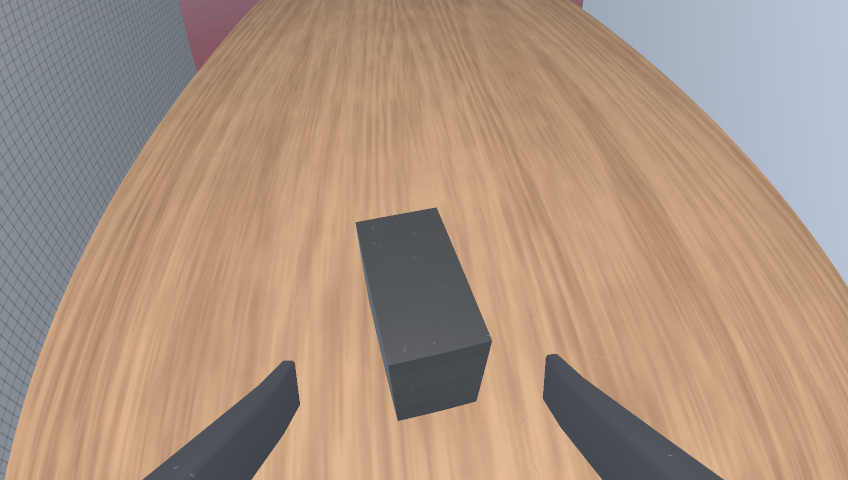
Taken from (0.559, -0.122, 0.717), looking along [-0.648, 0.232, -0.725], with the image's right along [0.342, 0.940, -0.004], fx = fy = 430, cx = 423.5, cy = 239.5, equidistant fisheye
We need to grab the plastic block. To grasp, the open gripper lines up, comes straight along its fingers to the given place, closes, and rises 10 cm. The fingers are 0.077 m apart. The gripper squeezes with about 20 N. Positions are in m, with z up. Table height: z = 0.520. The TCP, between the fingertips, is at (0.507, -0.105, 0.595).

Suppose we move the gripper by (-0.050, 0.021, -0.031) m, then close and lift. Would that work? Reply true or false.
true
